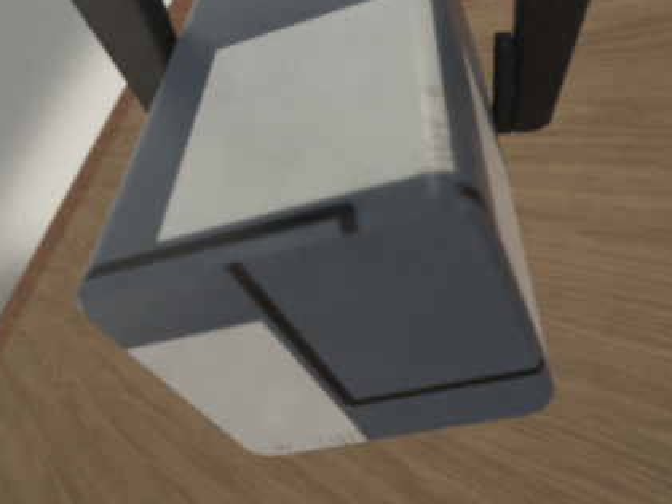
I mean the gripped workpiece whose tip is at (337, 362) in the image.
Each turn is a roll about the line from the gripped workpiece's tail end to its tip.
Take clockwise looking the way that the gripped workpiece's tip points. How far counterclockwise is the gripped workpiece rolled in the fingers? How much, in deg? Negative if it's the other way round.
-14.5

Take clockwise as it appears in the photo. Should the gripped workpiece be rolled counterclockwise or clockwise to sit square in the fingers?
Clockwise

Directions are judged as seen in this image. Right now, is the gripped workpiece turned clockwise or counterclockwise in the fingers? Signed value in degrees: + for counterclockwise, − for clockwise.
14.5

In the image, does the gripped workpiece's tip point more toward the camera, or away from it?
Toward

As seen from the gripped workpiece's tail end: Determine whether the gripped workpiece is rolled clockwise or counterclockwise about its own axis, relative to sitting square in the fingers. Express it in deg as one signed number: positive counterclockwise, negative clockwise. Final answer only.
-14.5
